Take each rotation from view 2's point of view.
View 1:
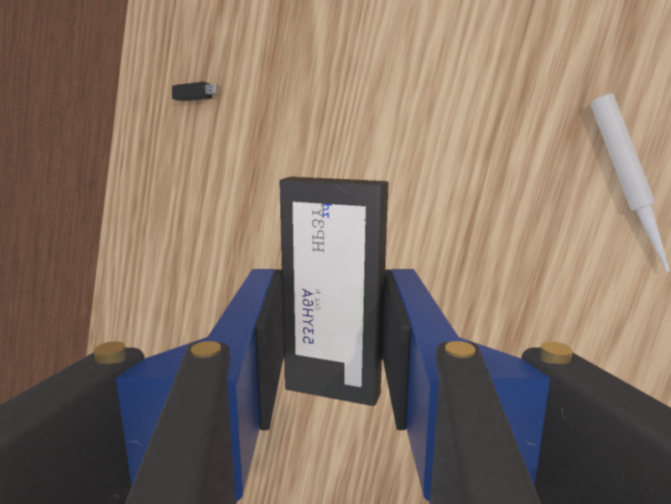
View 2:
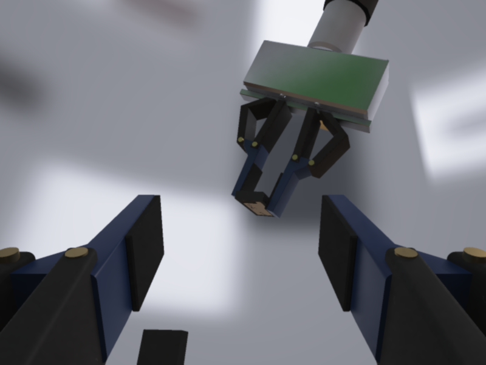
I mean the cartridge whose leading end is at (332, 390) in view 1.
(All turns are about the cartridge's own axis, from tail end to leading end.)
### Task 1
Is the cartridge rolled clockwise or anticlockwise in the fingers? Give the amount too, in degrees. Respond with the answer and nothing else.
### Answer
18° anticlockwise

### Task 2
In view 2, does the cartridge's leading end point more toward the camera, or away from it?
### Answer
toward
